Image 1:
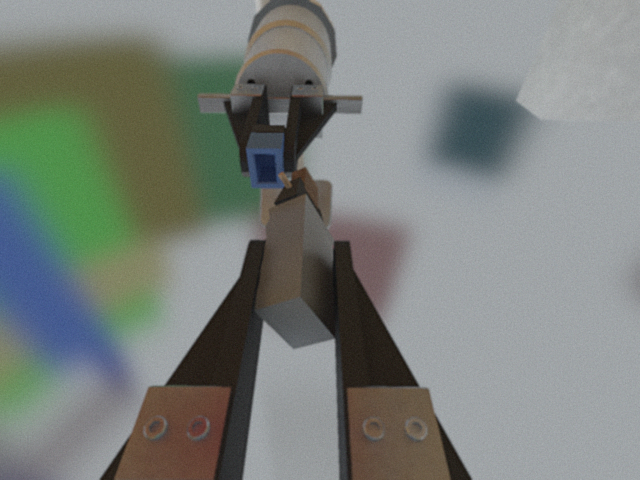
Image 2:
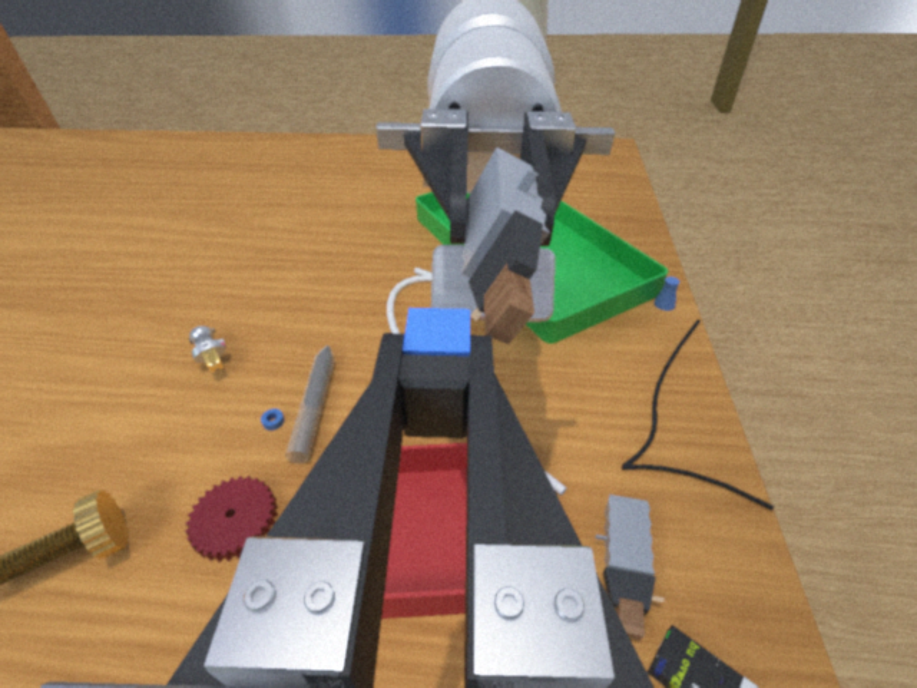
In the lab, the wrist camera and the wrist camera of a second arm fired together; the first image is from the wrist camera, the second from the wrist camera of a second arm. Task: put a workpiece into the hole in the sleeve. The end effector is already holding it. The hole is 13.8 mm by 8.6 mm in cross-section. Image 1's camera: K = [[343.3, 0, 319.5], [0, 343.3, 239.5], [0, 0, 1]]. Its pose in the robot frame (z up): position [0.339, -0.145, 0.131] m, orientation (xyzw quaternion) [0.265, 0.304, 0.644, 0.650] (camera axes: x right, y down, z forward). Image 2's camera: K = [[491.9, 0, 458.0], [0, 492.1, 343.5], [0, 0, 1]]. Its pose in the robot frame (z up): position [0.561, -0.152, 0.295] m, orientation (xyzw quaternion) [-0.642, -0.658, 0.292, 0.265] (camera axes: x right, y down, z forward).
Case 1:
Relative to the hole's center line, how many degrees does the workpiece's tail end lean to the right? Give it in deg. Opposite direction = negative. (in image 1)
-0.1

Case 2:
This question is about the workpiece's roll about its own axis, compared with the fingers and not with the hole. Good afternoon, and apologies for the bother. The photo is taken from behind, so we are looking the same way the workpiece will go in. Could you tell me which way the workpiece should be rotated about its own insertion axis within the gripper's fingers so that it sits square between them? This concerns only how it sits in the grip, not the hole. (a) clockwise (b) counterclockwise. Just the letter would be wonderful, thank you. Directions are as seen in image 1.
a

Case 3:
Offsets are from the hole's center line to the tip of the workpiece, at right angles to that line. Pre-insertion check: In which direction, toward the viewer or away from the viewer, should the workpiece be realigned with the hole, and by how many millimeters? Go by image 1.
Toward the viewer, 2.0 mm

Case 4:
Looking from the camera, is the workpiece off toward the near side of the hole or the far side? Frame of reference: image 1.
Far side

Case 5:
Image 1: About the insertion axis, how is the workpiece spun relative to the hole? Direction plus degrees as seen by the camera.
CCW 26.4°

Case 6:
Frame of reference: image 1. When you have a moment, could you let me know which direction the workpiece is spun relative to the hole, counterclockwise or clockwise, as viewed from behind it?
Counterclockwise
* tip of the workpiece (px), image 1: x=305, y=179
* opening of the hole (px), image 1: x=265, y=169
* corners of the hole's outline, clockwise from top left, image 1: x=254, y=154, x=274, y=155, x=276, y=182, x=257, y=182
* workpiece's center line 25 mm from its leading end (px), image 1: x=303, y=214
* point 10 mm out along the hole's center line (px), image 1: x=262, y=182
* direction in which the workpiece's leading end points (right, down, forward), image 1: [0.00, -0.68, 0.73]
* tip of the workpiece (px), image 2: x=509, y=325
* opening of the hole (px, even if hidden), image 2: x=439, y=338
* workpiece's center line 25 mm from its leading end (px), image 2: x=504, y=266
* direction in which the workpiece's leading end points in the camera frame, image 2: [-0.02, 0.69, -0.72]
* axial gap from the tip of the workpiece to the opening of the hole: 0.2 mm
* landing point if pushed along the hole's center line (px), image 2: x=509, y=325
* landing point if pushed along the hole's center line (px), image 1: x=305, y=179

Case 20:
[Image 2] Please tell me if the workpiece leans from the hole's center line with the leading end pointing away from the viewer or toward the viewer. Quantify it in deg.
0.0°

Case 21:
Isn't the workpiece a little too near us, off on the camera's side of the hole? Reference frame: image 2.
Yes

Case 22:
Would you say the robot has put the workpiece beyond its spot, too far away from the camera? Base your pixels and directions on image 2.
No
